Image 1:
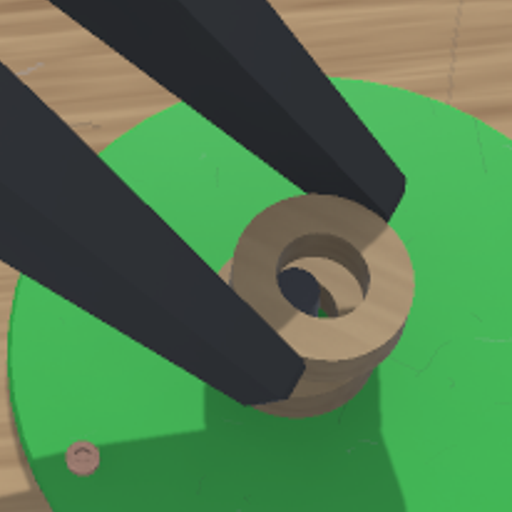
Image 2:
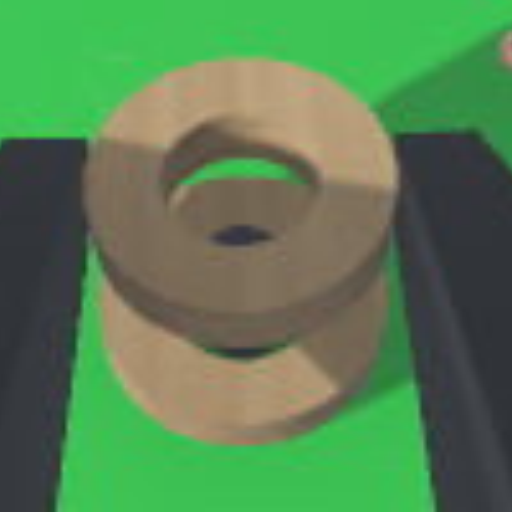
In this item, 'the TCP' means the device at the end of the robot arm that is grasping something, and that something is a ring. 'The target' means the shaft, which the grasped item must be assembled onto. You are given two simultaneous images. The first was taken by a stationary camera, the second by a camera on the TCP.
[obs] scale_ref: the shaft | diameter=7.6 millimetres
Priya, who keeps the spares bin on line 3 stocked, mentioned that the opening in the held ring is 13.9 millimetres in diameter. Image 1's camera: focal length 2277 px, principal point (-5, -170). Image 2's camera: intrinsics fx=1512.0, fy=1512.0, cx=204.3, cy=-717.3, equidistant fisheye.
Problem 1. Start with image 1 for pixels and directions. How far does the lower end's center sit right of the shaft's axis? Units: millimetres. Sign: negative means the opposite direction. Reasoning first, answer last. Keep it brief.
Lower end at (317, 298), shaft at (294, 290)
Gap along the axis ≈ 1.0 mm
Pushed straight on, it lands at (317, 302)
Its miss has a component of 22.9 px right
Scale that way ≈ 6.7 px/mm
Offset = 22.9 / 6.7 = 3.4 mm
Answer: 3.4

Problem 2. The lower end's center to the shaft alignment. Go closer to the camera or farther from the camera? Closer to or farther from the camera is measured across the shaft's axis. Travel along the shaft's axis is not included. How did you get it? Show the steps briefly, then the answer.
Image 1: lower end at (317, 298), shaft at (294, 290)
Image 2: lower end at (242, 220), shaft at (242, 261)
Let g be the gap along the axis, d the offset away from image 1's camera, and s the offset to the right in image 1
s ≈ 3.4 mm
In image 1 it looks -1.0 mm out along the axis: 0.46 g + 0.89 d - 0.01 s = -1.0
In image 2 it looks 3.9 mm out along the axis: 0.41 g - 0.35 d + 0.84 s = 3.9
Solving: g = 1.1 mm, d = -1.7 mm
Answer: farther
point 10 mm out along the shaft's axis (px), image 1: (297, 258)
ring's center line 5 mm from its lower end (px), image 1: (320, 283)
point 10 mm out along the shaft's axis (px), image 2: (240, 215)
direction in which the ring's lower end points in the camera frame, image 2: [0.05, 0.91, 0.42]
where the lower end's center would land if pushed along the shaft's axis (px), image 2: (242, 225)

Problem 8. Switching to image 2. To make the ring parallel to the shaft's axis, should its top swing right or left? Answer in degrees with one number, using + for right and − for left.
1

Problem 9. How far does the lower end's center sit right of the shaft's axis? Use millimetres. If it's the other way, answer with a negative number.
0.2

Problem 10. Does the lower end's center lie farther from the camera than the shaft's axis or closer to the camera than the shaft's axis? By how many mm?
3.8 mm farther

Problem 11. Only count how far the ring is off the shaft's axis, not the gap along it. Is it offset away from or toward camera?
Away
